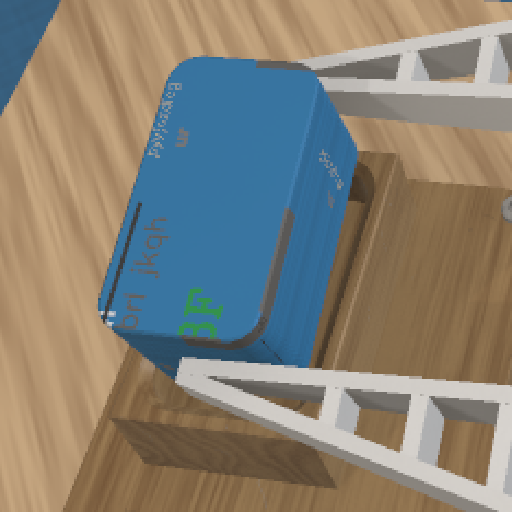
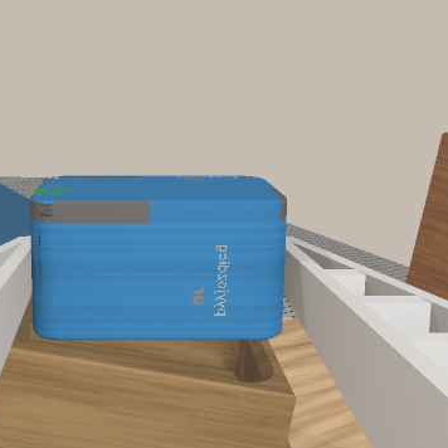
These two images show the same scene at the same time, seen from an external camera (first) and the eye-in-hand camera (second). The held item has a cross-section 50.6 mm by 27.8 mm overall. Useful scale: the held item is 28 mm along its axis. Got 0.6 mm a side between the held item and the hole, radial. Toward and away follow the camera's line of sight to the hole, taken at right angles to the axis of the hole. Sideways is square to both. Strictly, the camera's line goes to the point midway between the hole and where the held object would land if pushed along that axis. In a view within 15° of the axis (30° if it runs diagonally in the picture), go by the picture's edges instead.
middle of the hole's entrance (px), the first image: [261, 276]
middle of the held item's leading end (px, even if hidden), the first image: [262, 252]
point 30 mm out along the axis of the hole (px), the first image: [214, 185]
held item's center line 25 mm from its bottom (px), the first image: [216, 196]
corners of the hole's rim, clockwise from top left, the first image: [232, 156], [372, 168], [295, 415], [138, 396]
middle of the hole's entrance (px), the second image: [139, 327]
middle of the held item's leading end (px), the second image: [155, 311]
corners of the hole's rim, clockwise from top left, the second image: [35, 284], [243, 319], [269, 381], [9, 337]
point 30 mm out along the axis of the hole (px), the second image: [164, 195]
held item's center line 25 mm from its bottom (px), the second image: [156, 199]
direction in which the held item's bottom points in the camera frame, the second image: [0.00, 0.99, 0.14]
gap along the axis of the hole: 4 mm
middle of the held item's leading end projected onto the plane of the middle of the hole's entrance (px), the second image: [152, 330]
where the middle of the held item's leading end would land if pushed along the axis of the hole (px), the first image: [268, 264]
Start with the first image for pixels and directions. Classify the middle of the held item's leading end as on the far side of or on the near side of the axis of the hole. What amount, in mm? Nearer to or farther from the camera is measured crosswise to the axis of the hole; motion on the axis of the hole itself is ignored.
far side, 2 mm
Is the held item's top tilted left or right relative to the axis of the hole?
left
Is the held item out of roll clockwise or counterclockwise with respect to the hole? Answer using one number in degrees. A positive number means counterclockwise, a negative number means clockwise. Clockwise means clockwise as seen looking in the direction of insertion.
0.7
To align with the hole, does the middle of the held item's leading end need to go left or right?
left
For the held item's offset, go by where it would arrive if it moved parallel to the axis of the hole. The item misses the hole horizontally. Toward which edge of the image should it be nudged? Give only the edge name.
left
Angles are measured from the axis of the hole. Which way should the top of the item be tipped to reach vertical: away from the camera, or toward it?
away
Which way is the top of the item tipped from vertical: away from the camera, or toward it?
toward
